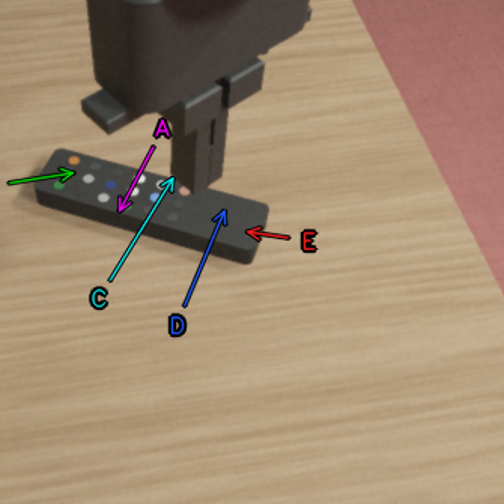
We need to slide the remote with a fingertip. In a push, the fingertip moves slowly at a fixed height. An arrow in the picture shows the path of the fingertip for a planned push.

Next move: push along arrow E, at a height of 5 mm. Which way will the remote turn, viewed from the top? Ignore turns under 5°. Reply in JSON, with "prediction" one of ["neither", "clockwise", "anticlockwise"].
{"prediction": "neither"}
